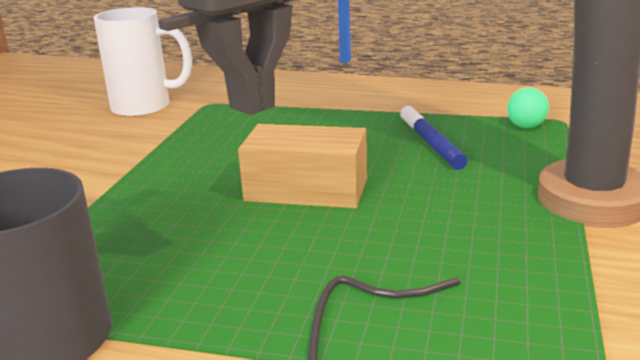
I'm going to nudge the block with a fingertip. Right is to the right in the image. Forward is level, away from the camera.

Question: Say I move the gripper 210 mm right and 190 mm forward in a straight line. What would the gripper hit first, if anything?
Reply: Nothing
